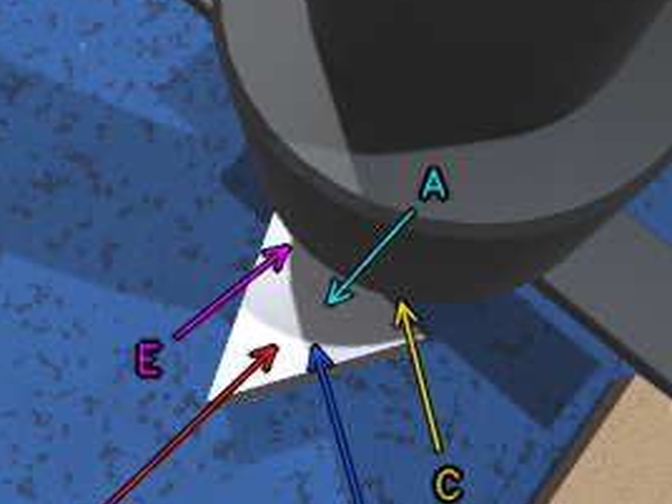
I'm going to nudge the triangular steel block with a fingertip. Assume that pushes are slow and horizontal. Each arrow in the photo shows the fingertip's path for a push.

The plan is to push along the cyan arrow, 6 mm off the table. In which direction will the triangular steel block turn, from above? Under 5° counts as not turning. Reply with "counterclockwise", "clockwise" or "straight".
straight
